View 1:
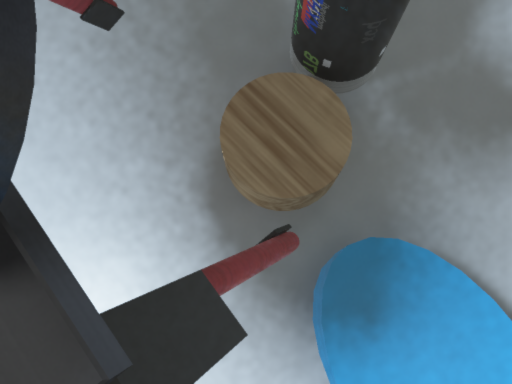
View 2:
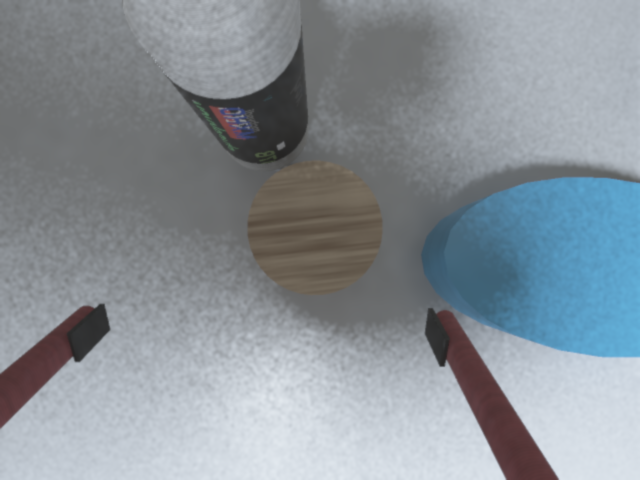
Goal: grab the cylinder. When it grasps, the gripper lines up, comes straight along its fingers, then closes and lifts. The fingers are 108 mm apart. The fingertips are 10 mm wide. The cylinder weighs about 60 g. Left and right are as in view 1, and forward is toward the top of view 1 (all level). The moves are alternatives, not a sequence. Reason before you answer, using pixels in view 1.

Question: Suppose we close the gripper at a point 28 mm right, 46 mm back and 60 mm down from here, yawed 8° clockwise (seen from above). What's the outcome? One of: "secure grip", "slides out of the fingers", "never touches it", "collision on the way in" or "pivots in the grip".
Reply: Open fingertips: (212, 162) and (323, 356)
Their height above the table: 13 mm
Way in: a finger hits the oval plastic block at (332, 375).
Answer: collision on the way in

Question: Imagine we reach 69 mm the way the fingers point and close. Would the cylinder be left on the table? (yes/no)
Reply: Open fingertips: (195, 57) and (320, 214)
Their height above the table: 10 mm
Way in: clear.
The fingers overlap it by 27 mm from their tips.
Width at the pads: 61 mm
Once gripped, the pads press on it about 10° from head-on.
Weight: about 60 g
Center of mass: (284, 144)
The pads can hold that.
Answer: no

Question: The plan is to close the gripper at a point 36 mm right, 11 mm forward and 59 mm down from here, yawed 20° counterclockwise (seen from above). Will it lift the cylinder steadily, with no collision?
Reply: Open fingertips: (193, 89) and (372, 199)
Their height above the table: 14 mm
Way in: clear.
The fingers overlap it by 23 mm from their tips.
Width at the pads: 62 mm
Once gripped, the pads press on it head-on.
Weight: about 60 g
Center of mass: (284, 144)
The pads can hold that.
Answer: Yes

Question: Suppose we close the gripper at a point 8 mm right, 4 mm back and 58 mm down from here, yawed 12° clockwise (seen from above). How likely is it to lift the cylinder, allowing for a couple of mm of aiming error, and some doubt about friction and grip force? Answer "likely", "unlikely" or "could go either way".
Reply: Open fingertips: (182, 81) and (272, 269)
Their height above the table: 15 mm
Way in: clear.
The fingers overlap it by 8 mm from their tips.
They only catch its edge, so the first finger pushes it aside.
Answer: unlikely
